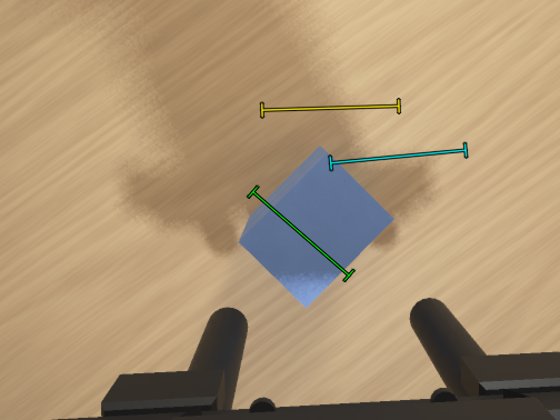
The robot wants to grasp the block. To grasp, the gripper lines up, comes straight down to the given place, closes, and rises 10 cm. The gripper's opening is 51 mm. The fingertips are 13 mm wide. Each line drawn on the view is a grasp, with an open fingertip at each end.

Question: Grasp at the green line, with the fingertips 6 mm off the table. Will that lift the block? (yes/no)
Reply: yes
